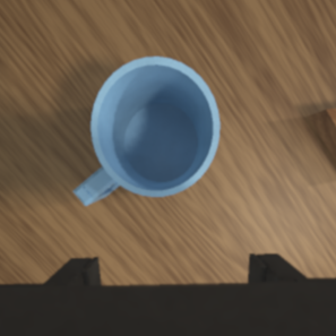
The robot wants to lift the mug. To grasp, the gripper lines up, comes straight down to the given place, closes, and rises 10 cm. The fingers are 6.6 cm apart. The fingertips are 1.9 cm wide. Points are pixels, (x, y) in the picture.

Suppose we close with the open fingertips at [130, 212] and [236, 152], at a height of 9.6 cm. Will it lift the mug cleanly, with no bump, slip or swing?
No.
